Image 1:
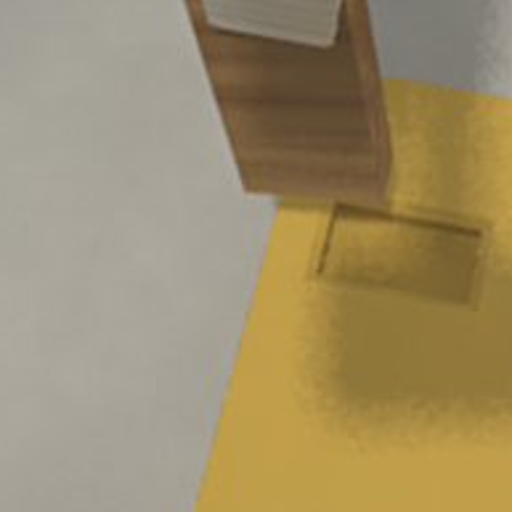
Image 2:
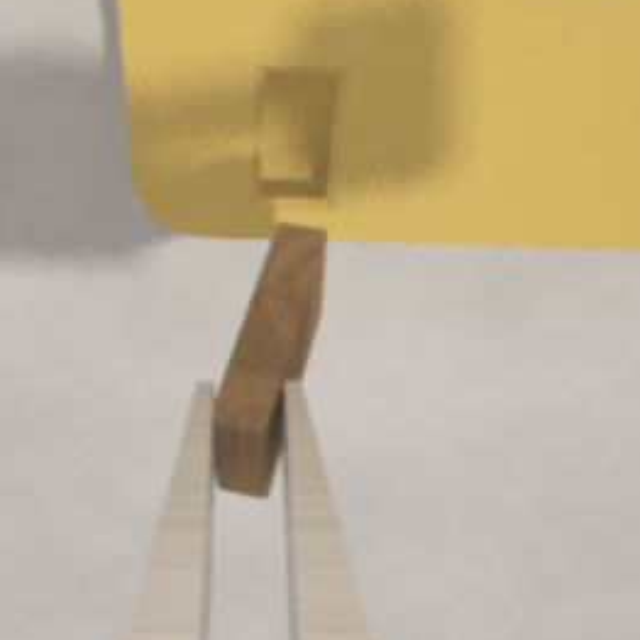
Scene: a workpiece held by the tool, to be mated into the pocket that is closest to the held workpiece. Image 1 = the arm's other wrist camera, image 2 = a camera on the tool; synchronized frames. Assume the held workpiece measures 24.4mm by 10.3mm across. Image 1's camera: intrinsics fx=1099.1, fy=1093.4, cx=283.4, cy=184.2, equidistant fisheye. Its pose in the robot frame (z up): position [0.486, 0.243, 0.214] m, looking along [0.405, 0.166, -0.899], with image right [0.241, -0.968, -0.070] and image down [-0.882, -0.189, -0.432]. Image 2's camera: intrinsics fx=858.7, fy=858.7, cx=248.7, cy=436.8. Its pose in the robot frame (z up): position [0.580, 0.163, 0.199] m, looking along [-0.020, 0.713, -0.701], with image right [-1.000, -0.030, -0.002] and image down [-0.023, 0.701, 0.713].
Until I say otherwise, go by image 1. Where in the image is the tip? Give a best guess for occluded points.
(320,178)

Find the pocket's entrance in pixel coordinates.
(400,248)

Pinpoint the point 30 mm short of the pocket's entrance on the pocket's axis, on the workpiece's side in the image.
(405,181)

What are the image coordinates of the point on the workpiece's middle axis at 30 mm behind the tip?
(288,49)

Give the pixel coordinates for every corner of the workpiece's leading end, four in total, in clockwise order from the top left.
(264,157), (388,165), (378,201), (252,192)

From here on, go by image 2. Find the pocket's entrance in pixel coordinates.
(297,142)

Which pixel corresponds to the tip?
(302,266)

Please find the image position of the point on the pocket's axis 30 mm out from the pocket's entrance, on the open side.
(303,213)

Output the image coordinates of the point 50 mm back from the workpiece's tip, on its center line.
(241,454)

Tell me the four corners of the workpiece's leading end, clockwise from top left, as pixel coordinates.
(284,222), (323,229), (319,305), (283,299)

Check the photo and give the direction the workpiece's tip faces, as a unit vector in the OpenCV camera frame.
[0.26, -0.80, 0.54]

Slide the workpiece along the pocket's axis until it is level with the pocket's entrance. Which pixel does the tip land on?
(297,201)

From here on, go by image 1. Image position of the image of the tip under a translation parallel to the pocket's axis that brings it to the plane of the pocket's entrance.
(325,238)

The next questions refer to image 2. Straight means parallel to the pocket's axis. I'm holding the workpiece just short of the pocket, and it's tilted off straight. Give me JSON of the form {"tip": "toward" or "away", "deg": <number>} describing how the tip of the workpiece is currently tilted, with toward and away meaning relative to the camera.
{"tip": "toward", "deg": 9}

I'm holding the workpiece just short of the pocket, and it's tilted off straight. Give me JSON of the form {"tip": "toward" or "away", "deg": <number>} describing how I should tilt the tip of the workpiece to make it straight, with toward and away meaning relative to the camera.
{"tip": "away", "deg": 9}

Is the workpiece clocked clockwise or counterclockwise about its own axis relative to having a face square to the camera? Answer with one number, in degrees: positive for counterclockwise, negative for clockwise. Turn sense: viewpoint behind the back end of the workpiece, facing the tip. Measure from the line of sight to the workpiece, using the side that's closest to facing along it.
11

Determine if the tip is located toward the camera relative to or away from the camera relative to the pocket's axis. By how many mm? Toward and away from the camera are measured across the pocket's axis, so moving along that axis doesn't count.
Away, 15 mm

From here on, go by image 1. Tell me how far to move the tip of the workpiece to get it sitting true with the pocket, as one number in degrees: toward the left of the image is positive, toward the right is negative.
7°

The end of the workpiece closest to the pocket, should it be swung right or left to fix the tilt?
It should be swung left.

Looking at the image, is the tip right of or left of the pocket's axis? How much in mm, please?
Left, 15 mm

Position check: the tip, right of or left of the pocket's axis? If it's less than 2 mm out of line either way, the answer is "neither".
Left
